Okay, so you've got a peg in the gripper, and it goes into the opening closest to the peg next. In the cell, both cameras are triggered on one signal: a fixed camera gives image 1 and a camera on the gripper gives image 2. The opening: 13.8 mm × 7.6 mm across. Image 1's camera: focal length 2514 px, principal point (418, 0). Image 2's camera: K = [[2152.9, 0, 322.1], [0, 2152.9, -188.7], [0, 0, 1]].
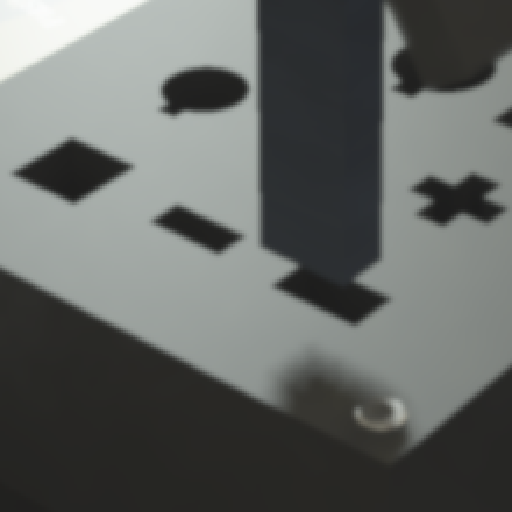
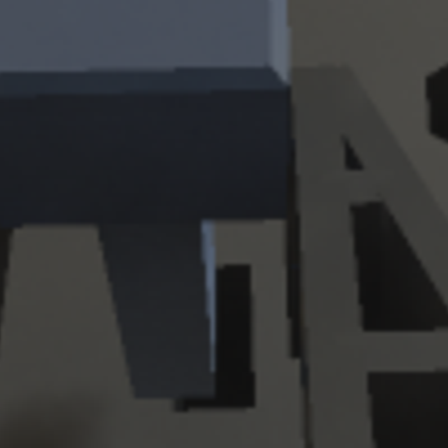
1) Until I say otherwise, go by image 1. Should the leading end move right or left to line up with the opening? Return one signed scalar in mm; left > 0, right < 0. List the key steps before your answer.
Leading end at (320, 256), opening at (331, 292)
Gap along the axis ≈ 7.7 mm
Pushed straight in, it lands at (320, 307)
Its miss has a component of 11.0 px left
Scale that way ≈ 7.93 px/mm
Offset = 11.0 / 7.93 = 1.4 mm
Final answer: -1.4
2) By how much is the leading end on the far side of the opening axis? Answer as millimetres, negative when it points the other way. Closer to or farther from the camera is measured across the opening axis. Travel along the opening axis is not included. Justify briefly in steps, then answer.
Image 1: leading end at (320, 256), opening at (331, 292)
Image 2: leading end at (174, 324), opening at (212, 336)
Let g be the gap along the axis, d the offset away from image 1's camera, and s the offset to the right in image 1
s ≈ -1.4 mm
In image 1 it looks 4.4 mm out along the axis: 0.81 g + 0.59 d = 4.4
In image 2 it looks -3.4 mm across the axis (right is positive): 0.81 d + 0.58 s = -3.4
Solving: g = 7.8 mm, d = -3.2 mm
Final answer: -3.2
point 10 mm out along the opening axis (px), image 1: (331, 226)
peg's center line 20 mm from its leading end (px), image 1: (320, 119)
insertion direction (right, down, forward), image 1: [-0.02, 0.87, 0.49]
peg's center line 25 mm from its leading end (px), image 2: (163, 239)
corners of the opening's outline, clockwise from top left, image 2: (171, 267), (251, 264), (255, 408), (173, 411)
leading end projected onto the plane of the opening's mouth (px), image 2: (177, 347)
